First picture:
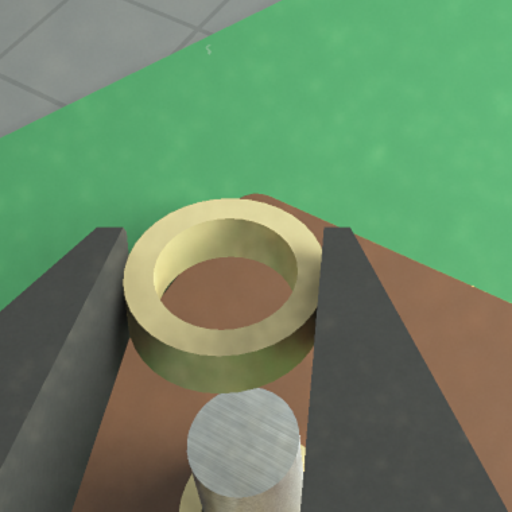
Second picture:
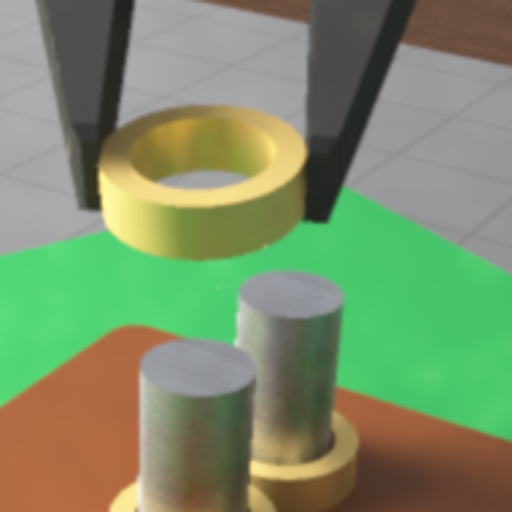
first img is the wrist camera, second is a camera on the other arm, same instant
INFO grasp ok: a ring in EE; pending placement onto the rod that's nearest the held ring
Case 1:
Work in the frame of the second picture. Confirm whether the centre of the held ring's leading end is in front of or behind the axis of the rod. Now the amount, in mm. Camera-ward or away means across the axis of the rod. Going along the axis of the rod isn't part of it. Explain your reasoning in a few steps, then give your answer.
The second picture: leading end at x=204, y=206, rod at x=198, y=366
The first picture: leading end at x=227, y=309, rod at x=243, y=440
Let g be the gap along the axis, d the offset away from the second picture's camera, and s the offset to the right in the second picture
s ≈ 0.1 mm
In the second picture it looks 21.9 mm out along the axis: 0.87 g + 0.49 d = 21.9
In the first picture it looks 17.4 mm out along the axis: 0.42 g - 0.89 d + 0.21 s = 17.4
Solving: g = 28.6 mm, d = -6.0 mm
Answer: In front, 6.0 mm
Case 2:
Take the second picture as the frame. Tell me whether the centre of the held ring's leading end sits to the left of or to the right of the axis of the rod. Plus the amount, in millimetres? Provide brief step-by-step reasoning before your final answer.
Leading end at x=204, y=206, rod at x=198, y=366
Gap along the axis ≈ 28.6 mm
Pushed straight on, it lands at x=198, y=387
Its miss has a component of 0.9 px to the right
Scale that way ≈ 6.66 px/mm
Offset = 0.9 / 6.66 = 0.1 mm
Answer: Right, 0.1 mm
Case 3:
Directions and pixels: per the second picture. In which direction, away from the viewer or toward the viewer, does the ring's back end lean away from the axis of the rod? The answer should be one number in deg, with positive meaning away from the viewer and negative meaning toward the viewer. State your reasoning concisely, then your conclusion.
Leading end at x=204, y=206
10 mm back along its center line: x=201, y=140
If it were straight, that would be at x=206, y=136
The difference has a component of 3.6 px toward the viewer
At about 2.67 px/mm, that's 3.6 / 2.67 = 1.3 mm
Its back end leans asin(1.3 / 10) = 7° that way, so its leading end points away from the viewer
Answer: -7
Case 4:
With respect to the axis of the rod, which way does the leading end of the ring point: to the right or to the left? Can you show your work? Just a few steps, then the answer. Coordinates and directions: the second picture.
Leading end at x=204, y=206
10 mm back along its center line: x=201, y=140
If it were straight, that would be at x=206, y=136
The difference has a component of 5.4 px to the left
At about 7.53 px/mm, that's 5.4 / 7.53 = 0.7 mm
Its back end leans asin(0.7 / 10) = 4° that way, so its leading end points to the right
Answer: Right
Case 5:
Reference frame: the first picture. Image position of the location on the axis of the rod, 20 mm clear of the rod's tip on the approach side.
x=231, y=379
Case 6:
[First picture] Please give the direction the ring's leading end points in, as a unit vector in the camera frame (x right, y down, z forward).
[-0.07, 0.81, 0.59]
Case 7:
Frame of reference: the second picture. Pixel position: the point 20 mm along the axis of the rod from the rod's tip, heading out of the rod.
x=202, y=245
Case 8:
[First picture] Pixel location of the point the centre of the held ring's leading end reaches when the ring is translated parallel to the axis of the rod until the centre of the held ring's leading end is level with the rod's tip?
x=244, y=402
